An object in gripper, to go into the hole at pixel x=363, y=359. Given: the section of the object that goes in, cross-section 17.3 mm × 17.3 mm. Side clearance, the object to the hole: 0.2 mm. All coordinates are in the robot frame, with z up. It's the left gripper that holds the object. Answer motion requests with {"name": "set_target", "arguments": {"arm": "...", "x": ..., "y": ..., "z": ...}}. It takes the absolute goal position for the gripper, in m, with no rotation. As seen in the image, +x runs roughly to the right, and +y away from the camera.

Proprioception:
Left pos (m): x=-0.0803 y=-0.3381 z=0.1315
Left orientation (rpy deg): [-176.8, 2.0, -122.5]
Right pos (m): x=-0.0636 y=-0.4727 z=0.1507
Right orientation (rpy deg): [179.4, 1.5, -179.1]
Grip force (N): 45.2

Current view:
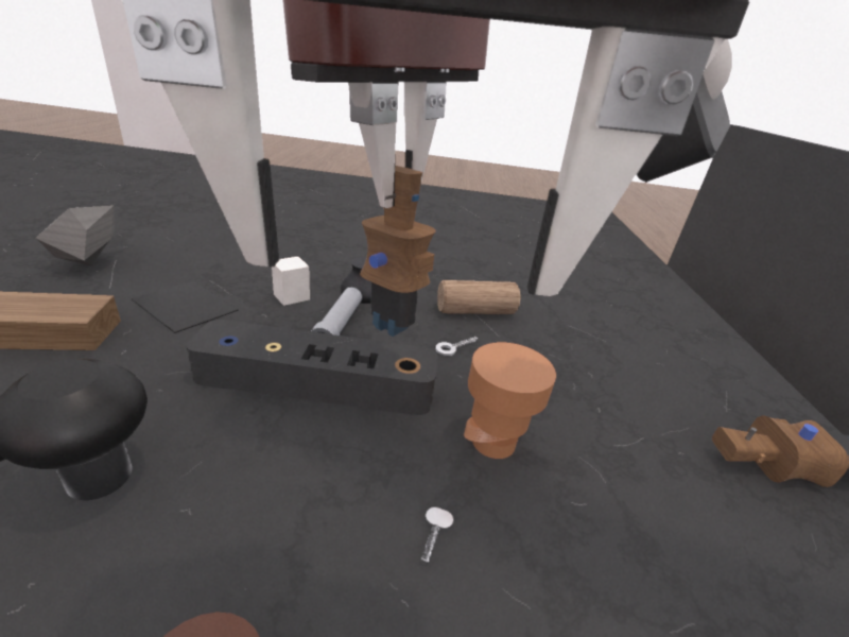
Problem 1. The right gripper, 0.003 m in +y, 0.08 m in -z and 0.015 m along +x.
{"name": "set_target", "arguments": {"arm": "right", "x": -0.0486, "y": -0.4697, "z": 0.0707}}
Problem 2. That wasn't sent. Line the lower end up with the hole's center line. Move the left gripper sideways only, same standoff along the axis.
{"name": "set_target", "arguments": {"arm": "left", "x": -0.0973, "y": -0.3407, "z": 0.1315}}
